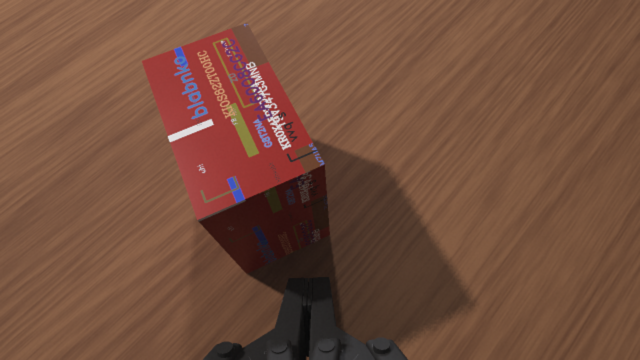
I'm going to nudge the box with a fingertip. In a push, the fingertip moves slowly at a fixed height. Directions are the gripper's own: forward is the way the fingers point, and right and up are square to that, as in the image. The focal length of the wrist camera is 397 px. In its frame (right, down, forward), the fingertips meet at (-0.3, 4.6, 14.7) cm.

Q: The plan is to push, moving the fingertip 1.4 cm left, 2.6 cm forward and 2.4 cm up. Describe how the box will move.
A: It slides along with almost no turn.

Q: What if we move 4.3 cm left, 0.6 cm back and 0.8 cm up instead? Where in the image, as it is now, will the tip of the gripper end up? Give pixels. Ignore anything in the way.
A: (185, 299)

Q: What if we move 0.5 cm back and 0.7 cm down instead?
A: (311, 327)
